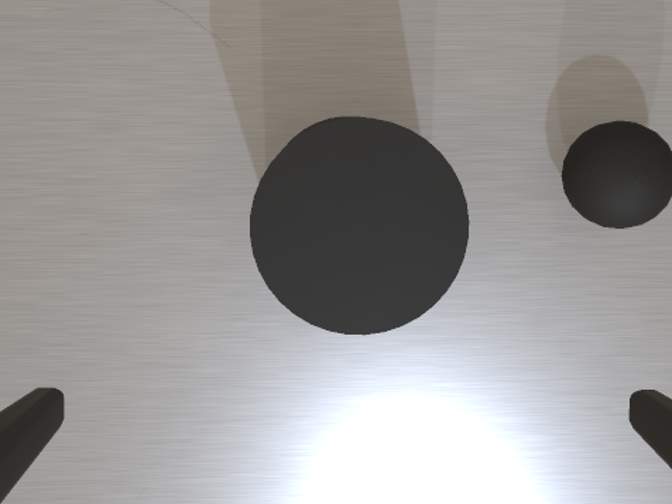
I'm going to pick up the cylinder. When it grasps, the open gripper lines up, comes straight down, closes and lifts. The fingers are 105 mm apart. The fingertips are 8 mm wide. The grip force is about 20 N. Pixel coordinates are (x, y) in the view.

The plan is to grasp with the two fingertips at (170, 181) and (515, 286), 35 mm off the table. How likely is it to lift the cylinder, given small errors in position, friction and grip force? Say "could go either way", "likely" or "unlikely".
likely
